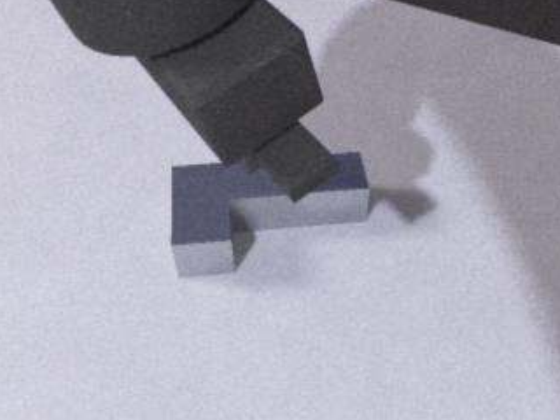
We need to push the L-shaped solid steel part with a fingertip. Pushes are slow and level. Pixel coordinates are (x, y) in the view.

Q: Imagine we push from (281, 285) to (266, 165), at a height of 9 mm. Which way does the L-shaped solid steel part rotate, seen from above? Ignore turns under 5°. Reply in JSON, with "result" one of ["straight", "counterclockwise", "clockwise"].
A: {"result": "counterclockwise"}
